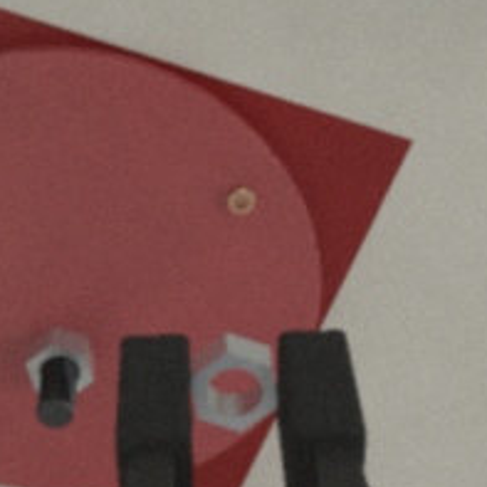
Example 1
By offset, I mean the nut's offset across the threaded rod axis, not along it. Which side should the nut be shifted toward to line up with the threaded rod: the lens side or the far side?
the far side

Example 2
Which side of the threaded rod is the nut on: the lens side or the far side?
the lens side

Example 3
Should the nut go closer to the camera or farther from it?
Farther

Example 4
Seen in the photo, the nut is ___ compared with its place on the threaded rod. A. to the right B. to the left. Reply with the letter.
A

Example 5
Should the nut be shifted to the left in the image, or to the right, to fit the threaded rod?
It should be shifted to the left.

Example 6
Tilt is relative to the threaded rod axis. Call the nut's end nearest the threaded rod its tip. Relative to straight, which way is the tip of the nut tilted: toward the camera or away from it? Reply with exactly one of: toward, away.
away
